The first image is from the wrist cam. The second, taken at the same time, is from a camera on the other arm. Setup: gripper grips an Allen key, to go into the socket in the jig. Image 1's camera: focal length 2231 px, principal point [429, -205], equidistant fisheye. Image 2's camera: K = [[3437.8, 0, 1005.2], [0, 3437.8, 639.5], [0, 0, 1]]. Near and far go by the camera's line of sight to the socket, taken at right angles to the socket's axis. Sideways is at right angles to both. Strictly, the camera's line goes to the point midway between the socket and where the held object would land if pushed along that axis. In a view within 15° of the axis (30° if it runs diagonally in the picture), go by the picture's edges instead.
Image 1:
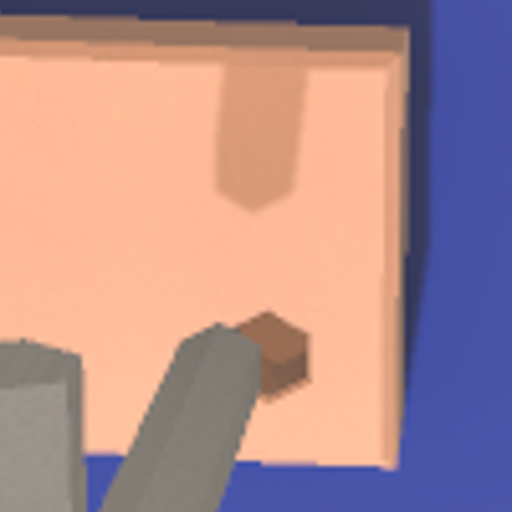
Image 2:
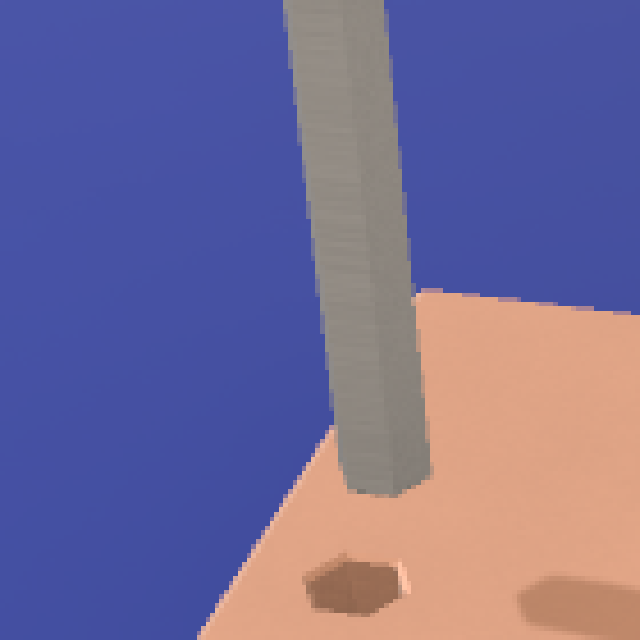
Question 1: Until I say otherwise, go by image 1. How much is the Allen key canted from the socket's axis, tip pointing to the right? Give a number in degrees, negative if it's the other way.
0
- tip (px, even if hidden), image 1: [221, 363]
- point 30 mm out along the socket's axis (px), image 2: [317, 254]
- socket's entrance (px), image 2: [356, 583]
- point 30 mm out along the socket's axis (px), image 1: [218, 490]

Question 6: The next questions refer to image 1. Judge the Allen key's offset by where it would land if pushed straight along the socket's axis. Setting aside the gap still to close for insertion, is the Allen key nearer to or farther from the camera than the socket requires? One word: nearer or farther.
nearer

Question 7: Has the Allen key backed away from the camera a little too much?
No

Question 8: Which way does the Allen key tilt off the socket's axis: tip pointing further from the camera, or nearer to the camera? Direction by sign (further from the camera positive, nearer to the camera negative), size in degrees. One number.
0
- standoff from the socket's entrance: 8.9 mm
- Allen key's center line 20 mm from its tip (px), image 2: [361, 252]
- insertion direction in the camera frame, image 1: [0.05, -0.08, 1.00]

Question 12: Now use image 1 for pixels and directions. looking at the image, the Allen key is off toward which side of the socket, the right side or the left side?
the left side

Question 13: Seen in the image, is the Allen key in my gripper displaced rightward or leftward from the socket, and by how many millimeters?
Leftward, 3.3 mm
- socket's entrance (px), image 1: [267, 356]
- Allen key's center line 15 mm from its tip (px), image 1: [193, 429]
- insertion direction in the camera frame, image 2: [-0.02, 0.80, 0.61]
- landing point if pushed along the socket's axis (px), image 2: [396, 567]
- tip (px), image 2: [386, 474]
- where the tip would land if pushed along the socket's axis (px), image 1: [235, 329]

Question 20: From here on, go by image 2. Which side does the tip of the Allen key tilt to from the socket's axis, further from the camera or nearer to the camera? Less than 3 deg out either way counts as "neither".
neither

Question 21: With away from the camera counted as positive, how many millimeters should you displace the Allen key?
-1.6 mm

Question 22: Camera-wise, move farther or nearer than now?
Nearer
